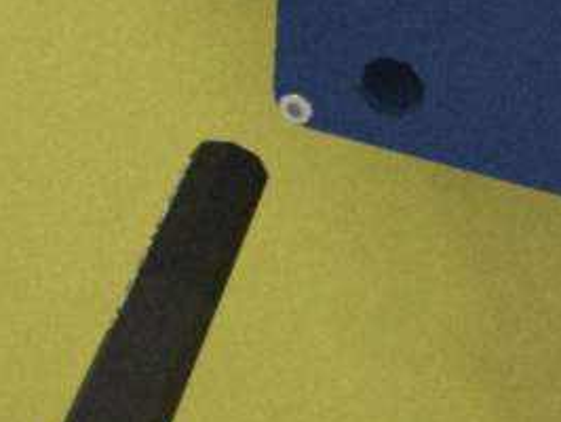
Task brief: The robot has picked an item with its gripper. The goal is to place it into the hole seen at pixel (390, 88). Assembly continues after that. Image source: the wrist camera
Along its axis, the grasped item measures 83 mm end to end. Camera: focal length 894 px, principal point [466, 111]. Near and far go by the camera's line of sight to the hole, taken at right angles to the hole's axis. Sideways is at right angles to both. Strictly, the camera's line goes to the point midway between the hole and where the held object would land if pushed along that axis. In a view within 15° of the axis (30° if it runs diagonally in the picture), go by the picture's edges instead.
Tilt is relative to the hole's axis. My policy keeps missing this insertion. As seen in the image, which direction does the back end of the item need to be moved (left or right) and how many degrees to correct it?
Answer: Left, 9.6 degrees

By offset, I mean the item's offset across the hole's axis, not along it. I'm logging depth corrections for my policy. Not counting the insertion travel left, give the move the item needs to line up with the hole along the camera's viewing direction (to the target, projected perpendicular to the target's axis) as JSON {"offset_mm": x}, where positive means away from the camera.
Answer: {"offset_mm": -10.9}

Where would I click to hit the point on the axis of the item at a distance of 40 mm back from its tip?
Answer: [131, 392]

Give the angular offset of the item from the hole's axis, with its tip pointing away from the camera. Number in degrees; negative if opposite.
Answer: -12.4

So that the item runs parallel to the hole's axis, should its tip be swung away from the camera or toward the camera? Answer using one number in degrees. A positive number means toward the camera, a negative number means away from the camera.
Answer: -12.4

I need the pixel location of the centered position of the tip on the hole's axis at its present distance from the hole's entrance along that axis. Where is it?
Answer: [343, 174]

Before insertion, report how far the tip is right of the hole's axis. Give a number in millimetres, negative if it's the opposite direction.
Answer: -16.4

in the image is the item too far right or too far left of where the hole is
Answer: too far left

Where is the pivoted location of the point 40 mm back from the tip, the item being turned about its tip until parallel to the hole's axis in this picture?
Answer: [98, 345]

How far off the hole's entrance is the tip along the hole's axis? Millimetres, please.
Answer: 26.9 mm

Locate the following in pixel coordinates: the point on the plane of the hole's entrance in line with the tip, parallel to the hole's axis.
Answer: [291, 80]

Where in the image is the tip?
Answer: [230, 163]

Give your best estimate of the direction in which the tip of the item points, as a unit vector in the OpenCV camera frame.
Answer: [0.17, -0.75, 0.64]

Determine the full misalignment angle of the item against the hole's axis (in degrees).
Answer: 15.6 degrees
